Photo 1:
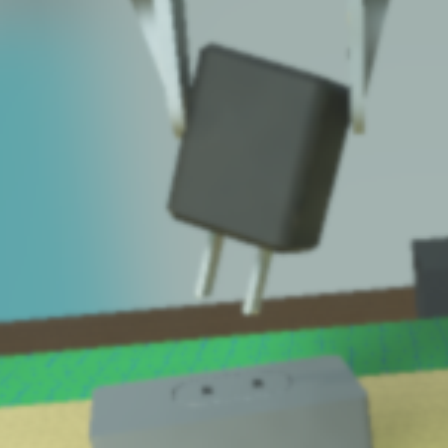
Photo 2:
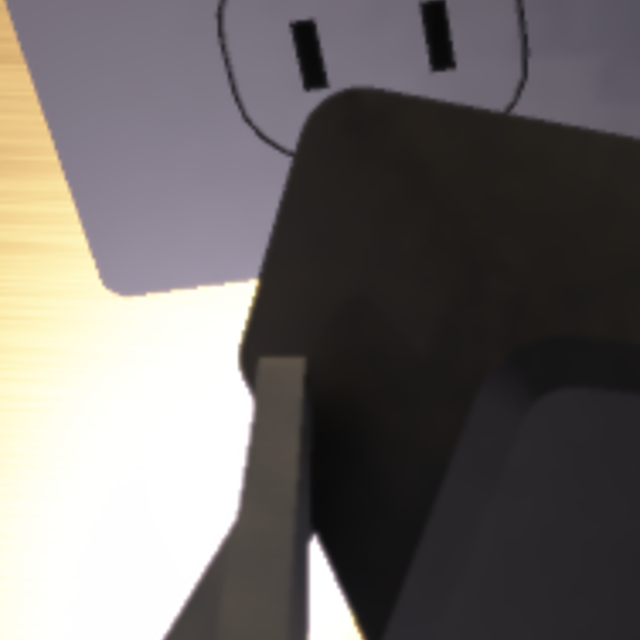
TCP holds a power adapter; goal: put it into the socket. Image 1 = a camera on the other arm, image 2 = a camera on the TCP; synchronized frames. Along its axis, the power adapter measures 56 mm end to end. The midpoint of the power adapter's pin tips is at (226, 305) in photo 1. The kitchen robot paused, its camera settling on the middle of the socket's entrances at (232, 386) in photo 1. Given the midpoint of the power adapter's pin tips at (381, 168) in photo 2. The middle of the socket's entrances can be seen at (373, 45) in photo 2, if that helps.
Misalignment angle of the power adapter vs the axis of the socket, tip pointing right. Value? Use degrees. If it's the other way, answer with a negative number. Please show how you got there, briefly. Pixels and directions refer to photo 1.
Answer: Tip at (226, 305)
50 mm back along its center line: (276, 91)
If it were straight, that would be at (195, 82)
The difference has a component of 79.5 px right
At about 4.47 px/mm, that's 79.5 / 4.47 = 17.8 mm
Its back end leans asin(17.8 / 50) = 21° that way, so its tip points left
So: -21
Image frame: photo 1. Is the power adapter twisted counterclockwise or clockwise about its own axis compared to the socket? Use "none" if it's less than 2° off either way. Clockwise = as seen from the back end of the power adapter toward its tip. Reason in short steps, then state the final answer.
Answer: Across its tip, its midline runs from (200, 295) to (253, 314)
Matched to the socket, that would run from (197, 298) to (255, 311)
So it's rolled about 29° clockwise
So: clockwise
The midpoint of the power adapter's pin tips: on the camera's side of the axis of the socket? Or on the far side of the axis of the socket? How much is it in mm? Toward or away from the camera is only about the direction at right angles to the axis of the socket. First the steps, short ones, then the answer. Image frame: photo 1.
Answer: Photo 1: tip at (226, 305), socket at (232, 386)
Photo 2: tip at (381, 168), socket at (373, 45)
Let g be the gap along the axis, d the offset away from photo 1's camera, and s the offset to the right in photo 1
s ≈ 1.5 mm
In photo 1 it looks 19.5 mm out along the axis: 0.96 g + 0.27 d = 19.5
In photo 2 it looks 10.2 mm out along the axis: 0.41 g - 0.89 d - 0.21 s = 10.2
Solving: g = 20.9 mm, d = -2.2 mm
So: camera's side, 2.2 mm
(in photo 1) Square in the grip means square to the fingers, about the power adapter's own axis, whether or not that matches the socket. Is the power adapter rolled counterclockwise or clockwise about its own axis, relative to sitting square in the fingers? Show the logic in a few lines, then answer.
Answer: Across its tip, its midline runs from (200, 295) to (253, 314)
Square in the fingers, that would run from (197, 296) to (255, 312)
So it's rolled about 18° clockwise
So: clockwise
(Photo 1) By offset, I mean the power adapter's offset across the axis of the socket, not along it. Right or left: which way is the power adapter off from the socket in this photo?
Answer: It's off to the right.
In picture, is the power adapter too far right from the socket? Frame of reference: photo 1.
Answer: Yes
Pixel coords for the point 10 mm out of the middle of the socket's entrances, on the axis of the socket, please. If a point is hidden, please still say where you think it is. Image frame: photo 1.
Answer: (226, 347)
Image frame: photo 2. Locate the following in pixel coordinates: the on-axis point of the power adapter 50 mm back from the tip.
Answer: (631, 505)
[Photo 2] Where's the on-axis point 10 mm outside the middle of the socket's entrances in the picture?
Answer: (368, 91)
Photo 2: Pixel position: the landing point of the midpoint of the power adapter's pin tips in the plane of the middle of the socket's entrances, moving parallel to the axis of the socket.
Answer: (391, 65)
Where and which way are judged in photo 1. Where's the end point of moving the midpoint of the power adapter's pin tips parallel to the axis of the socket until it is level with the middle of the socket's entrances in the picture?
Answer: (238, 388)
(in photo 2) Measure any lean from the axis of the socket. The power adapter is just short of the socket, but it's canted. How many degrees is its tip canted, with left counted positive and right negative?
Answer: +20°
